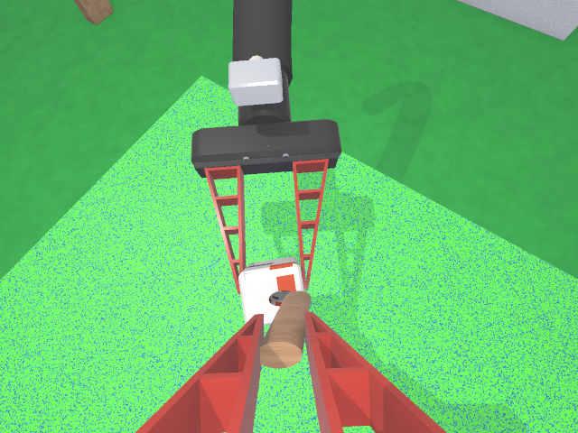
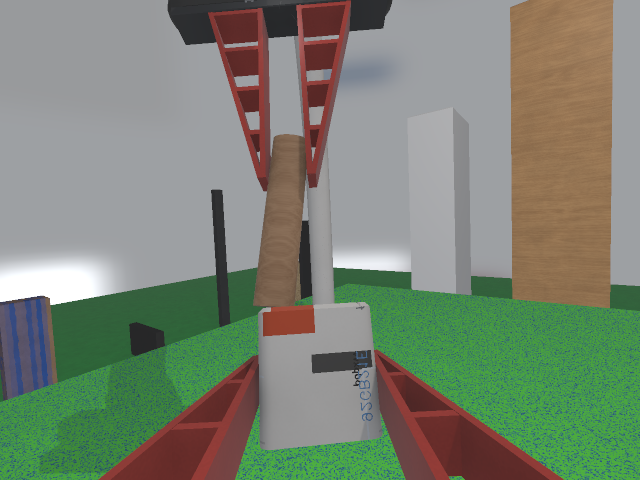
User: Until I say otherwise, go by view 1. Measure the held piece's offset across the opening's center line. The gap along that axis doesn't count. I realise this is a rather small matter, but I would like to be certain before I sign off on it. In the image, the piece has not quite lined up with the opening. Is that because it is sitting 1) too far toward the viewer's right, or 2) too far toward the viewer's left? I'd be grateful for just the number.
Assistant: 1
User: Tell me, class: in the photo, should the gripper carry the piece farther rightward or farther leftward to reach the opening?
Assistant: It should carry it farther leftward.
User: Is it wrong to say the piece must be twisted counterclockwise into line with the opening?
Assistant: No
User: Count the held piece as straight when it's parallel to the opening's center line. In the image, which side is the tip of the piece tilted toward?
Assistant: Right
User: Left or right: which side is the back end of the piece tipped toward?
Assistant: Left
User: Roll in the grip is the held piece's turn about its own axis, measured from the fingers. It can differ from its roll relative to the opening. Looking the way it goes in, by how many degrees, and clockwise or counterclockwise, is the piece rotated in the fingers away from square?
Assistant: It's rotated 4° counterclockwise away from square.
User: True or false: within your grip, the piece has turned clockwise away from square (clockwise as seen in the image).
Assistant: False
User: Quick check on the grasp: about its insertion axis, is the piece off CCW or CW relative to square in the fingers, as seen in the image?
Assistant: CCW
